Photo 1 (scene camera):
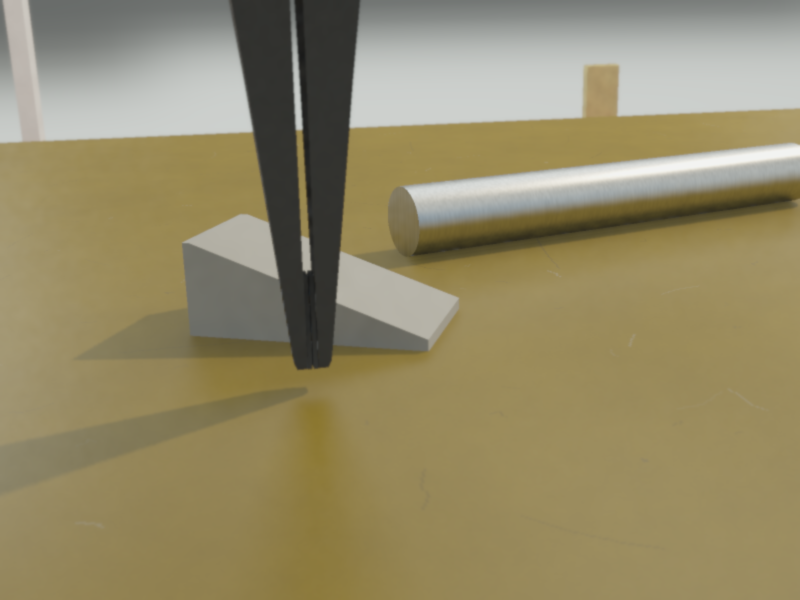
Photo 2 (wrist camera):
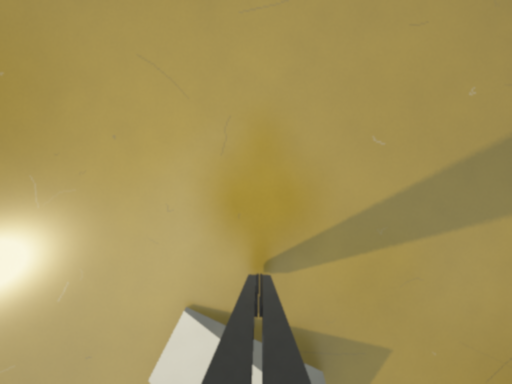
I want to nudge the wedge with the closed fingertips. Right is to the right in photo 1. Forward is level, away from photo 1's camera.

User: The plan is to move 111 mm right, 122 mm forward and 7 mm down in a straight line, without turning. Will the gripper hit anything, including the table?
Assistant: Yes
